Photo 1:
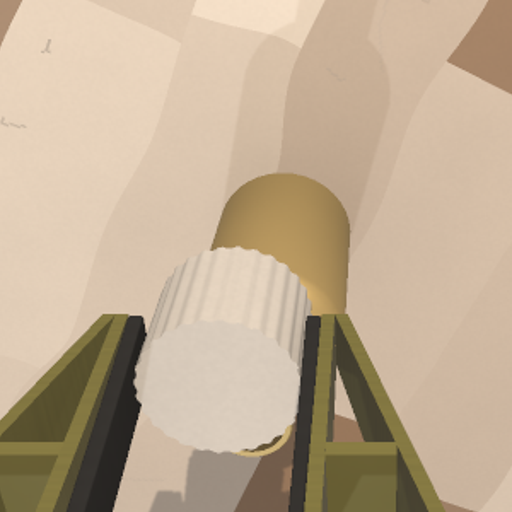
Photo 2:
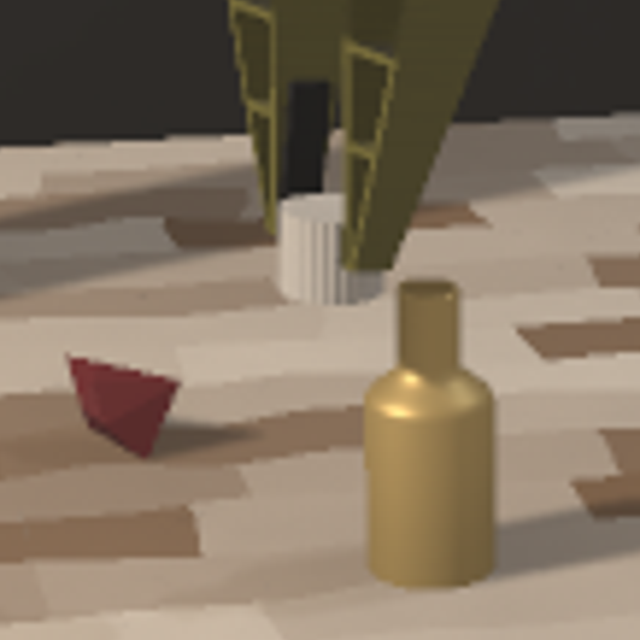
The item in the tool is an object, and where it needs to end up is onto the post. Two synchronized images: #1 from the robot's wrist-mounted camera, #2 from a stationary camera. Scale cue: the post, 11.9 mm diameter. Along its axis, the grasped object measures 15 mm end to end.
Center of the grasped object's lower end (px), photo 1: [236, 311]
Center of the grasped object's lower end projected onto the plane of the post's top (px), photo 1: [240, 295]
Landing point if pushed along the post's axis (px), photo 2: [332, 309]

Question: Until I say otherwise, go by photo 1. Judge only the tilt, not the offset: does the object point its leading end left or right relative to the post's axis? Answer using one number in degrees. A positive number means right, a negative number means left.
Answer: -0.5
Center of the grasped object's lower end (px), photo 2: [331, 288]

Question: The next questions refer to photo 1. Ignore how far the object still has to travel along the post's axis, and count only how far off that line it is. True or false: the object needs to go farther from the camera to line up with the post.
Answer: True
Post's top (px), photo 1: [249, 424]
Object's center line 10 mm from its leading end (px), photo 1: [225, 361]
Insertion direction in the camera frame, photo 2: [-0.01, 0.86, 0.51]
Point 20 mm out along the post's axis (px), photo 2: [425, 180]

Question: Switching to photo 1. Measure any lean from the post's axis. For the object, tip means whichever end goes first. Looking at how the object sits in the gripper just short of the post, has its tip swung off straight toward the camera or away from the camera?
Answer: Its tip has swung 2.6° toward the camera.

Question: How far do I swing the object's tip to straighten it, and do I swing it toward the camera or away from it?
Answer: 2.6°, away from the camera
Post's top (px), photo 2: [427, 287]
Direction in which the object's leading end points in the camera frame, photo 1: [0.00, -0.46, 0.89]

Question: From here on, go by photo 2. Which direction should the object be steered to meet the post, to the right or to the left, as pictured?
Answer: It should be steered to the right.

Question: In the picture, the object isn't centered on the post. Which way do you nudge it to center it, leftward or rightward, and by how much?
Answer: Rightward, 17.4 mm
